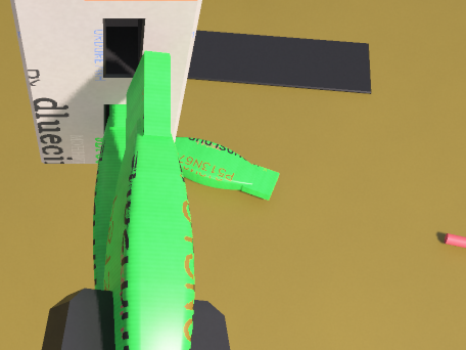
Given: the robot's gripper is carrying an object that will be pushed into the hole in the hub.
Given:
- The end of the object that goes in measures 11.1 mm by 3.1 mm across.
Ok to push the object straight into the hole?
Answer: Not yet. Swing the object's rear end 4.2 deg to the near side, pivoting on its tip. Roll it 9.6 deg counterclockwise, as seen from its rear end. Shift the object 2.9 mm left and 1.1 mm to the near side. Then slide it straight in.
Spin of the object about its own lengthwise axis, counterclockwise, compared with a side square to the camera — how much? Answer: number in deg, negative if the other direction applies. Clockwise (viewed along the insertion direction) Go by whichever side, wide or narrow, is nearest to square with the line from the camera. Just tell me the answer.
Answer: -12.3
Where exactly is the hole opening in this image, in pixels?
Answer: [123, 49]
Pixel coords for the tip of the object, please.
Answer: [147, 72]
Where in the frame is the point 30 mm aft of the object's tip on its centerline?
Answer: [145, 315]
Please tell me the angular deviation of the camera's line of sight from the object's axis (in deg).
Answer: 62.9 deg
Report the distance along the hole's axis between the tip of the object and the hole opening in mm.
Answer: 2.6 mm
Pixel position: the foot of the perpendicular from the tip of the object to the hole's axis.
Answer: [123, 68]
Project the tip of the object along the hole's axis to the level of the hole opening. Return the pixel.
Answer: [146, 54]
